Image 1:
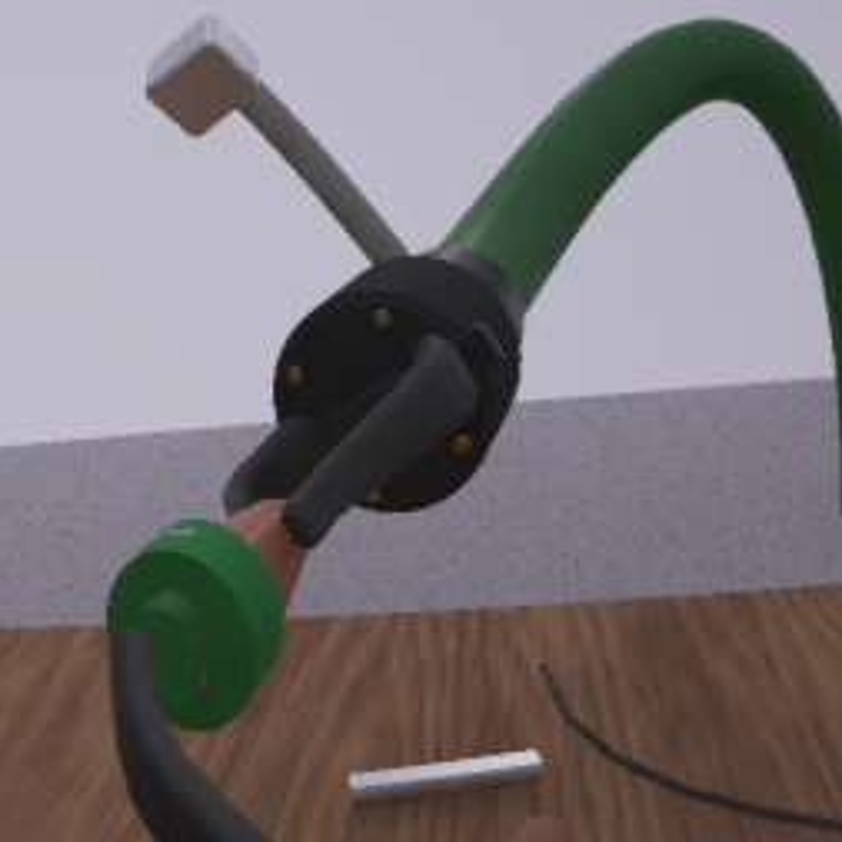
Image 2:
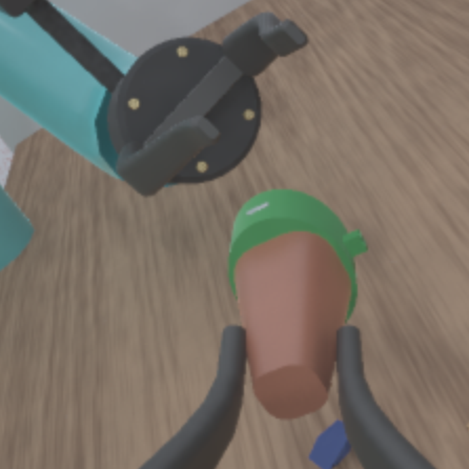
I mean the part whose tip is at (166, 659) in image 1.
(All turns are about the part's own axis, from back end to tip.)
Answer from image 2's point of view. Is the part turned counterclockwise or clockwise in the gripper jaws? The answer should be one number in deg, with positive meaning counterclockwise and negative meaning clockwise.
27

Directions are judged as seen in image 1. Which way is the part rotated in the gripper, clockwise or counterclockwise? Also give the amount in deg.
Clockwise, 27°

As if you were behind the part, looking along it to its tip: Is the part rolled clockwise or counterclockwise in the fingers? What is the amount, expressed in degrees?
Counterclockwise, 27°

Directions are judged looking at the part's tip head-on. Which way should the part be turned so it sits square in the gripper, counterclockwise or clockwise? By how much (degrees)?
Counterclockwise, 27°
